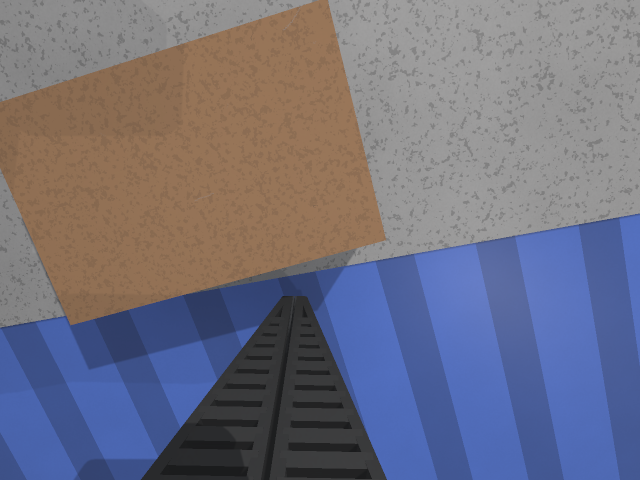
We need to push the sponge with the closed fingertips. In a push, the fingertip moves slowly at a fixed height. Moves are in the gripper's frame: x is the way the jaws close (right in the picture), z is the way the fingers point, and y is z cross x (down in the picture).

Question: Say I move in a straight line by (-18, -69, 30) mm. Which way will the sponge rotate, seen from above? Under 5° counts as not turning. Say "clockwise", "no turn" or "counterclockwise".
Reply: counterclockwise
